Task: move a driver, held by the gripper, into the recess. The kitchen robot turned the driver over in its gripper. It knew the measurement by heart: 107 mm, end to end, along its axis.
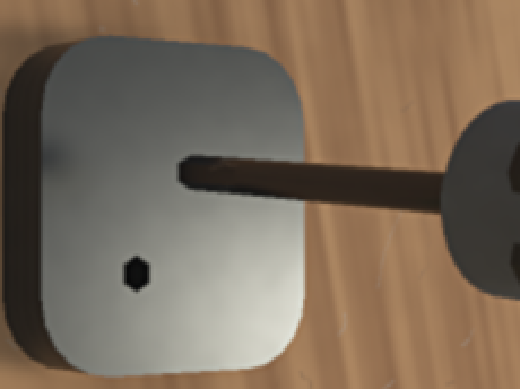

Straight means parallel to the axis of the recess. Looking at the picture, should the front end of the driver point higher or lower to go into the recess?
lower
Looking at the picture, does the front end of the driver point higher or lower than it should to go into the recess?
higher
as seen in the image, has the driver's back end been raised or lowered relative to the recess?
it's been lowered.
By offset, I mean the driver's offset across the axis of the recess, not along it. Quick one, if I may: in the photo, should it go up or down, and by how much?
Down, 11 mm
